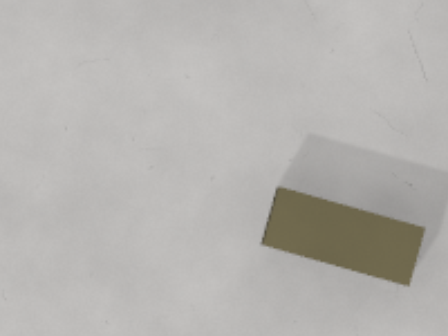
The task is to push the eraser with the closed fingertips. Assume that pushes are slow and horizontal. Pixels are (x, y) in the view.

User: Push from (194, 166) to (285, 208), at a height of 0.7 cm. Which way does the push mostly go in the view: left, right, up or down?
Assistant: right

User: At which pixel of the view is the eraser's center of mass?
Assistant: (342, 236)

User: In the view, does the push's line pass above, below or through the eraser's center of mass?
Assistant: Through it

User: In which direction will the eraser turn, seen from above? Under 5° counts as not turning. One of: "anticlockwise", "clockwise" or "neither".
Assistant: neither
